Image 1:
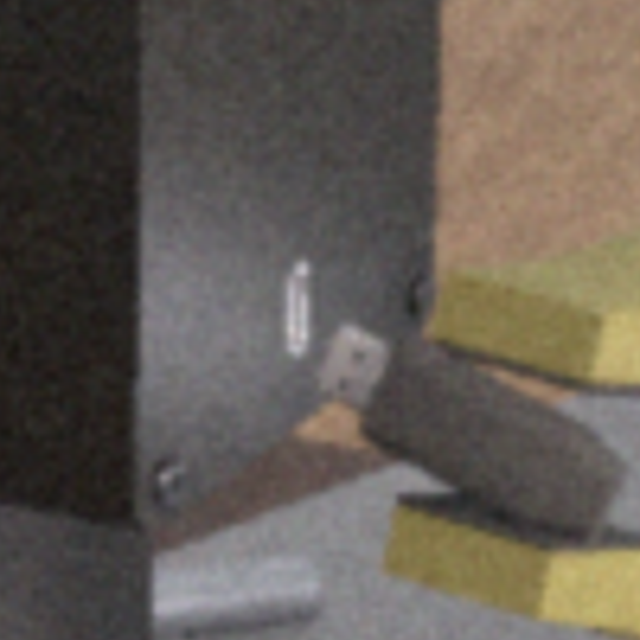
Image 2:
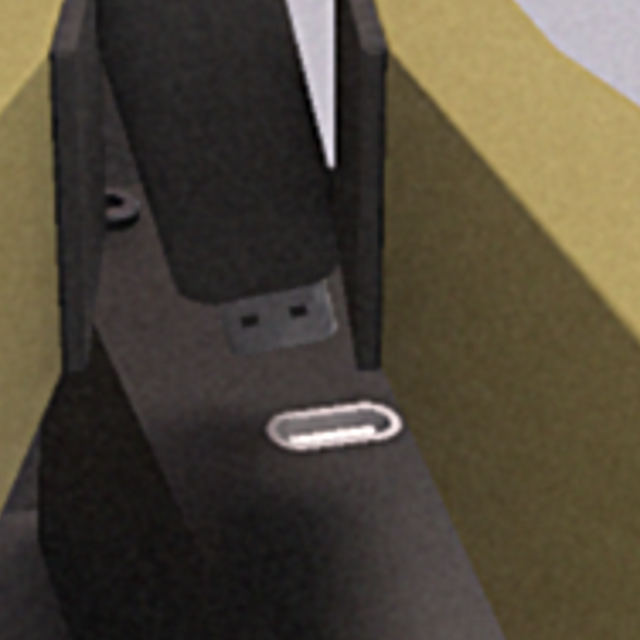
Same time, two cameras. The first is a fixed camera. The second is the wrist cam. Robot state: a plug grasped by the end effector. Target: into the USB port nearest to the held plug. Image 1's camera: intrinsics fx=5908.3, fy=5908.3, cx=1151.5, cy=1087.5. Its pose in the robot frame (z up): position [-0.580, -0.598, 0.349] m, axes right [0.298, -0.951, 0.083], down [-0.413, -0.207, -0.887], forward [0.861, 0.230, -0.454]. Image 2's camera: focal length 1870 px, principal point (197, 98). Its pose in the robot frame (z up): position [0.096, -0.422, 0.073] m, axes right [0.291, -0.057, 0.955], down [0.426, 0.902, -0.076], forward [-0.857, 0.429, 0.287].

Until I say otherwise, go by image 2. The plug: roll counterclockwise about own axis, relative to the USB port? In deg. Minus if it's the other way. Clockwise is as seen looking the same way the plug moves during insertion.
-16.8
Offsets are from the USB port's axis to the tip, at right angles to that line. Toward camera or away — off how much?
3 mm away from the camera.
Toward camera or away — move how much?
3 mm toward the camera.
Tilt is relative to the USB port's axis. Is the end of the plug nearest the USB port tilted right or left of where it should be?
right
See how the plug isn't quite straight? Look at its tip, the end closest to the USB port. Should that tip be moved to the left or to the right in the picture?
Left
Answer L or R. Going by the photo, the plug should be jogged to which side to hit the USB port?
R
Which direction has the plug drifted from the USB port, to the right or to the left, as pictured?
It has drifted to the left.
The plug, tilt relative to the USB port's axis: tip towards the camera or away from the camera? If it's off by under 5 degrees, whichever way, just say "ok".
Away
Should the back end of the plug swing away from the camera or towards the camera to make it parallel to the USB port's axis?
Away
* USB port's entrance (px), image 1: (298, 309)
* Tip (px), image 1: (328, 355)
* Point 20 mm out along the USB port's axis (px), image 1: (466, 341)
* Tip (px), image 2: (282, 339)
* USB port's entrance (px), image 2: (333, 426)
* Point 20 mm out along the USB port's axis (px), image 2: (359, 190)
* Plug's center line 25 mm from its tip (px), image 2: (203, 61)
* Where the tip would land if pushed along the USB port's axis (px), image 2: (277, 400)
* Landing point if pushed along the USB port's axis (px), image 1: (282, 347)
